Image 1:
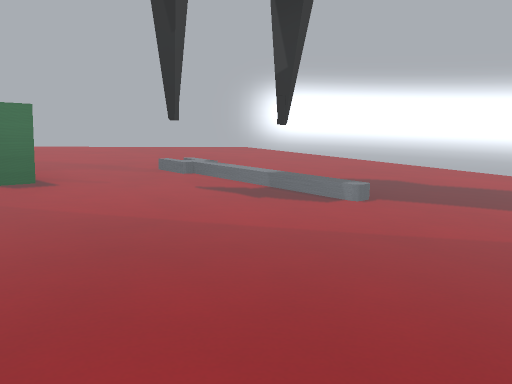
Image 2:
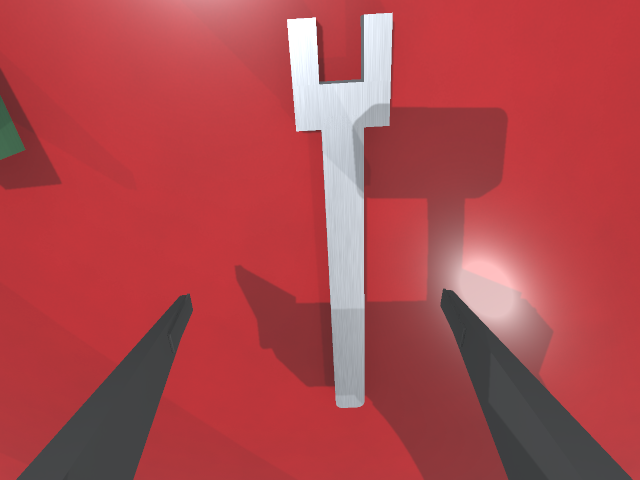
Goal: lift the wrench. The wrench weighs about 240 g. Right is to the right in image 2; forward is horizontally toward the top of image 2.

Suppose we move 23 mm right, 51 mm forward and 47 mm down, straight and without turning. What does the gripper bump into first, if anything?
The table

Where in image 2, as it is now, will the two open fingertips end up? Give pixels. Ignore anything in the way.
(260, 128) and (481, 124)

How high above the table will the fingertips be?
-6 mm

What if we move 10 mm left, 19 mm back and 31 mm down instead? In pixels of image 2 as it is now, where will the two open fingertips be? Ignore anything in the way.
(195, 293) and (393, 289)

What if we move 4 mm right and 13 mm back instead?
(208, 330) and (447, 325)

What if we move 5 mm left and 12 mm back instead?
(182, 327) and (423, 322)

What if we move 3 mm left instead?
(182, 301) and (432, 297)

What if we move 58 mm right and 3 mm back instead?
(352, 306) and (597, 301)

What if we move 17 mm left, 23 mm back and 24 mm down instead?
(176, 310) and (380, 306)
